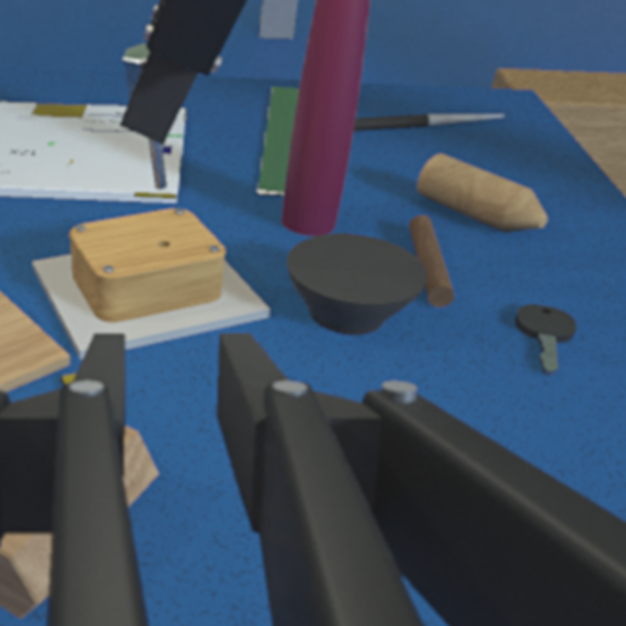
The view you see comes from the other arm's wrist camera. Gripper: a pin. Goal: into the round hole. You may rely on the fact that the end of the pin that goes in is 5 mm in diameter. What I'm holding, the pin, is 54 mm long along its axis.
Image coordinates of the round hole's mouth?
(163, 243)

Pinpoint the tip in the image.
(161, 186)

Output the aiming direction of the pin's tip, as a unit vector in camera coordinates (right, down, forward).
[0.15, 0.70, 0.70]

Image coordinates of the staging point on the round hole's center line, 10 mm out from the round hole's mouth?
(164, 222)

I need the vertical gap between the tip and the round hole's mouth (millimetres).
26.8 mm

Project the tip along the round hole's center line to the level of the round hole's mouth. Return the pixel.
(159, 246)

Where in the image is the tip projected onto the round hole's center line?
(165, 184)

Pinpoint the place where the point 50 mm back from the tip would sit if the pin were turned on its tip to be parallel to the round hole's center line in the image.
(164, 55)

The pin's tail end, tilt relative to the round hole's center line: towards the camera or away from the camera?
Towards

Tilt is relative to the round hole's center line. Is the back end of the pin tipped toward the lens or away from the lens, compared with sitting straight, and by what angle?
Toward the lens, 8°

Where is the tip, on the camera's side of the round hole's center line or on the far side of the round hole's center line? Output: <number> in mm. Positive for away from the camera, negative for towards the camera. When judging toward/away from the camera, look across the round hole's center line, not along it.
-1.8

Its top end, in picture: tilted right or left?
left

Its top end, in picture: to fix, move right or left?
right
